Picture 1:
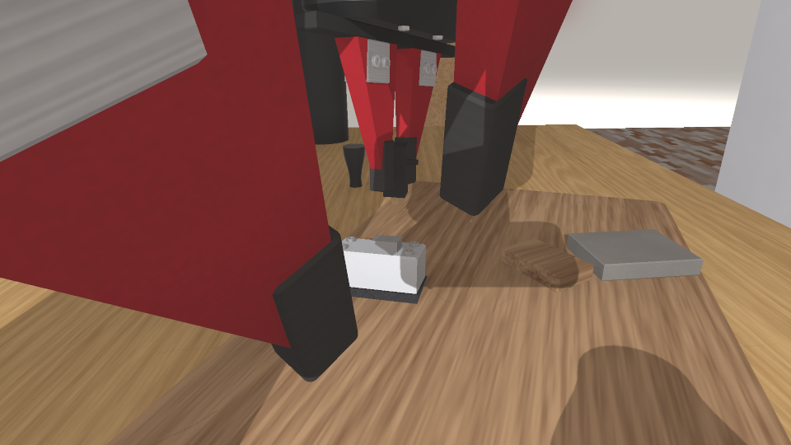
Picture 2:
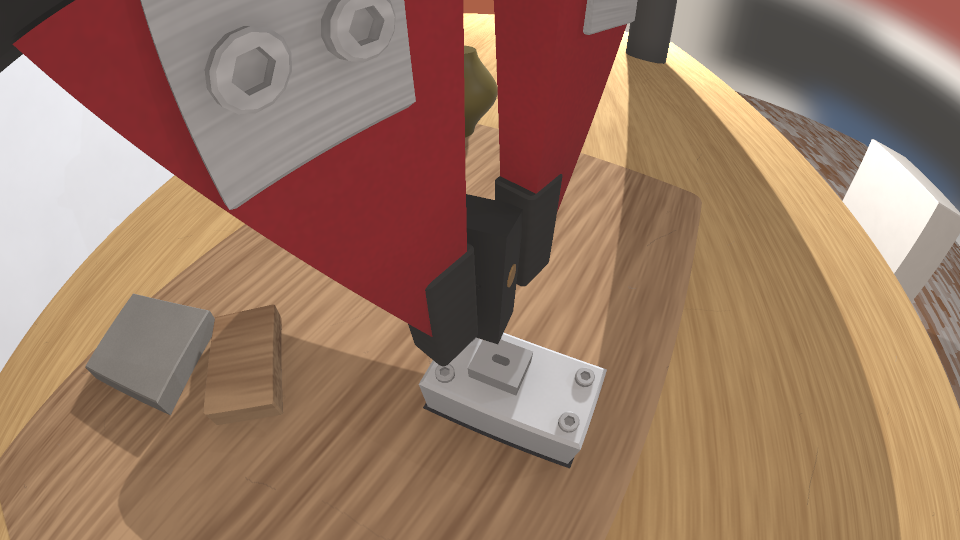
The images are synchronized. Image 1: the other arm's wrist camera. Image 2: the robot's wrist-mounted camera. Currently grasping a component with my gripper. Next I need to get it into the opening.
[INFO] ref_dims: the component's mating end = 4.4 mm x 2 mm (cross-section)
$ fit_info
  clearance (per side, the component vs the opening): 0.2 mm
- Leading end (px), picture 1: [395, 203]
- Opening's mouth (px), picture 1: [386, 238]
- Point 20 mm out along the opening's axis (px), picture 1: [387, 200]
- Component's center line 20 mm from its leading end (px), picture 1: [395, 166]
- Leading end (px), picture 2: [480, 335]
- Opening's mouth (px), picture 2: [500, 359]
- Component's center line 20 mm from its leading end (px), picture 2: [482, 266]
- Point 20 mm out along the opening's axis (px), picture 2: [503, 318]
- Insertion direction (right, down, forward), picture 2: [0.02, 0.64, 0.76]
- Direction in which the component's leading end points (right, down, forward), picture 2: [-0.02, 0.75, 0.67]
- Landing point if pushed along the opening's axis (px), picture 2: [481, 369]
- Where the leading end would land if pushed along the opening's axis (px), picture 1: [395, 236]
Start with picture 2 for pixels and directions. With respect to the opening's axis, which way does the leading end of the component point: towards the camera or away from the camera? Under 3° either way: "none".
Towards
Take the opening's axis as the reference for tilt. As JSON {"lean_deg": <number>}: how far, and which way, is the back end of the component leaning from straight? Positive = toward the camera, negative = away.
{"lean_deg": -8}
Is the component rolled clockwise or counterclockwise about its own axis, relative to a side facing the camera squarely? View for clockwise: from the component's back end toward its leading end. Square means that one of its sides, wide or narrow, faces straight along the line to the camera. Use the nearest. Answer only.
Clockwise
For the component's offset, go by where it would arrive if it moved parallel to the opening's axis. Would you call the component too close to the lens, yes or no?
Yes
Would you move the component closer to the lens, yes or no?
No
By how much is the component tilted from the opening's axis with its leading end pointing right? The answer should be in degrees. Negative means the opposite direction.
-2
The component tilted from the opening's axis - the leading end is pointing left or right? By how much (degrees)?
2° left
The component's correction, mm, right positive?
5 mm
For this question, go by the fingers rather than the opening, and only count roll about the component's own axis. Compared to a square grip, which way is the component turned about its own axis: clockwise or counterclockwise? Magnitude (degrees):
19° counterclockwise
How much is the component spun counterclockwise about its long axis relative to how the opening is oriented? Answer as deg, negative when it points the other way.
3
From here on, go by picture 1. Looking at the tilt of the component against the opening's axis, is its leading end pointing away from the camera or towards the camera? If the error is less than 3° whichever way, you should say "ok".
Away
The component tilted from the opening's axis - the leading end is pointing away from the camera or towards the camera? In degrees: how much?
8° away
